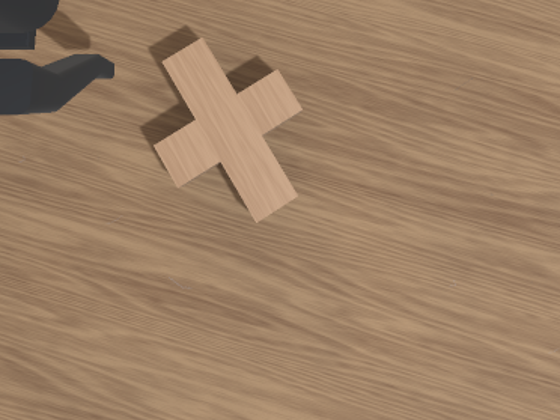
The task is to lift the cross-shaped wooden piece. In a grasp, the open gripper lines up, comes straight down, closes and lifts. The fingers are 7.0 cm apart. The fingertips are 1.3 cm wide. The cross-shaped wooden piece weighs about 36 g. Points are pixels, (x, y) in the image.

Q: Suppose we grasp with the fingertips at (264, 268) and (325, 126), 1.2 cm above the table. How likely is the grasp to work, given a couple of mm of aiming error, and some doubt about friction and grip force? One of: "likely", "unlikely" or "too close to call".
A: unlikely
